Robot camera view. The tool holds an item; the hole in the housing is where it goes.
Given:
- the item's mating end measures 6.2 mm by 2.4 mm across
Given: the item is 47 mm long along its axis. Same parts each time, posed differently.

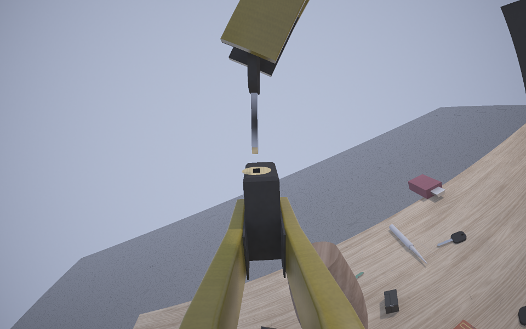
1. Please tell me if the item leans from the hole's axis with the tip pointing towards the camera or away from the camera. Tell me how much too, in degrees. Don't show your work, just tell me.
5 degrees towards
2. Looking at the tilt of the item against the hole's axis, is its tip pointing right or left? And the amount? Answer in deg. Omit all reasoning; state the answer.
2 degrees left
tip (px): (255, 153)
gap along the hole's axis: 7 mm

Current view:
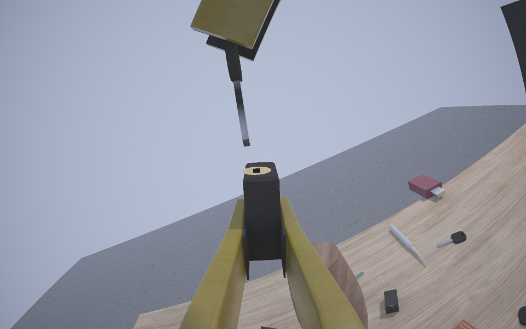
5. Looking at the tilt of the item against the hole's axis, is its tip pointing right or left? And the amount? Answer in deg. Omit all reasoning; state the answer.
6 degrees right
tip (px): (247, 145)
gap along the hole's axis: 12 mm

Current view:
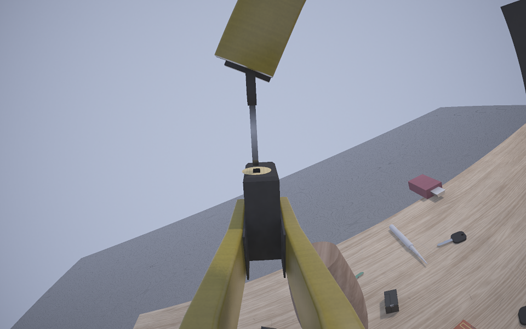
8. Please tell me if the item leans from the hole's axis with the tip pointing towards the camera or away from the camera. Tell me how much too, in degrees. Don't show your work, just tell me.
0 degrees
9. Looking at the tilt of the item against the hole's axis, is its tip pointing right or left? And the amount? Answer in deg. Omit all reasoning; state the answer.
0 degrees
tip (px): (255, 165)
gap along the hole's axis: 2 mm

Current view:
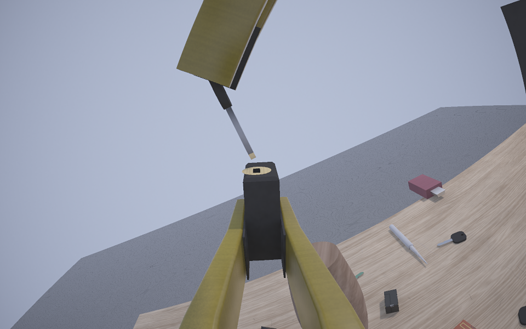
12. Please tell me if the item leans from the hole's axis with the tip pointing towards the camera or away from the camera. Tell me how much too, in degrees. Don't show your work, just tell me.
1 degree away
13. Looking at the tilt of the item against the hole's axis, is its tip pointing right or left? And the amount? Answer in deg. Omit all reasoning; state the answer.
23 degrees right
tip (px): (253, 158)
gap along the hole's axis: 4 mm

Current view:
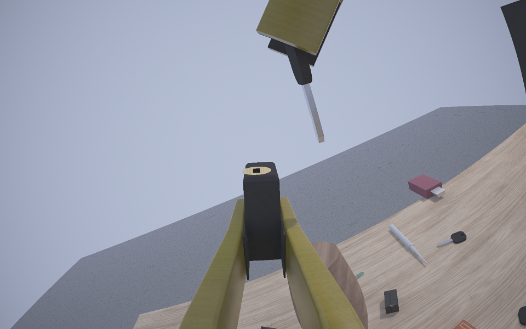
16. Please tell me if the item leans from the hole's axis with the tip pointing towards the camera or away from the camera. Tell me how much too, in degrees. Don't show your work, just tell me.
7 degrees away
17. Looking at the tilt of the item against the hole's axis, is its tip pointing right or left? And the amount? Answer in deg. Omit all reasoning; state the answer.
15 degrees right
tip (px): (321, 141)
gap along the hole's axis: 11 mm

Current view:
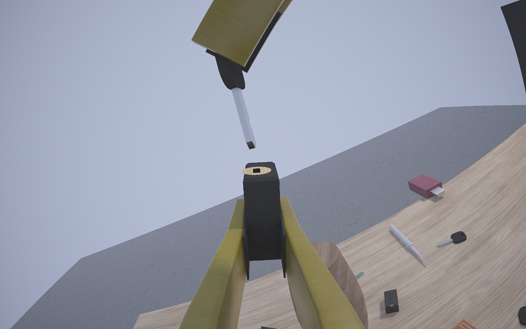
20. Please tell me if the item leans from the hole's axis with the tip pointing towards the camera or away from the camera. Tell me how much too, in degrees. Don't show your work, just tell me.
8 degrees towards
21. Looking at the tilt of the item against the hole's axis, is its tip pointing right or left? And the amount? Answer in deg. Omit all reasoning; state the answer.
12 degrees right
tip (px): (252, 148)
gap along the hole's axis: 10 mm

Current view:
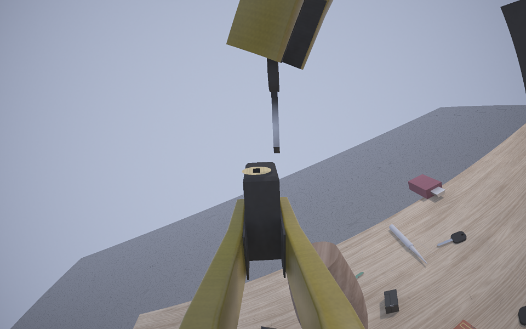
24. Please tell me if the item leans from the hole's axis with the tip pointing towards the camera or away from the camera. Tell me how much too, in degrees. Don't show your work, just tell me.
0 degrees
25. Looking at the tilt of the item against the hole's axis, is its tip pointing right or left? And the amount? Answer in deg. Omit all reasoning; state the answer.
0 degrees
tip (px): (277, 152)
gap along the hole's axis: 7 mm
